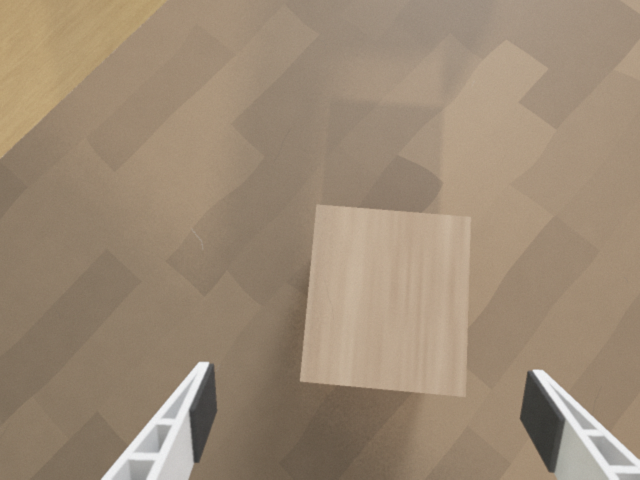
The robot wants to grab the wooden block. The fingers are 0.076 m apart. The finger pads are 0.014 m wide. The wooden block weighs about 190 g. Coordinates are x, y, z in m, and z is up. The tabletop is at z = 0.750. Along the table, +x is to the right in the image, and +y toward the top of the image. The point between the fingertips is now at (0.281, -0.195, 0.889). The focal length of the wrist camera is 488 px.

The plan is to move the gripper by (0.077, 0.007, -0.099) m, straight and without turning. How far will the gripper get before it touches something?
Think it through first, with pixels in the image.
Path of the gripper's tip: (368, 390) to (523, 352)
Height above the table: 0.139 m to 0.040 m
After 0.081 m, a finger hits the wooden block at (376, 375).
Answer: About 0.081 m

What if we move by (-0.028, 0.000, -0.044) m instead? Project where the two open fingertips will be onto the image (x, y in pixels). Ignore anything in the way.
(164, 374) and (389, 380)

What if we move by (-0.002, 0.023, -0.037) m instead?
(238, 305) and (467, 309)

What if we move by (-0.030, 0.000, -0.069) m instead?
(179, 370) and (375, 374)

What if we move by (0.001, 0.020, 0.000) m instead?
(223, 307) and (520, 313)

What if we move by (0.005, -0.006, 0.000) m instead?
(233, 412) and (544, 420)

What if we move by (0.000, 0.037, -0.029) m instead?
(241, 261) and (478, 265)

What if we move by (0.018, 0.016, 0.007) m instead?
(285, 322) and (605, 329)
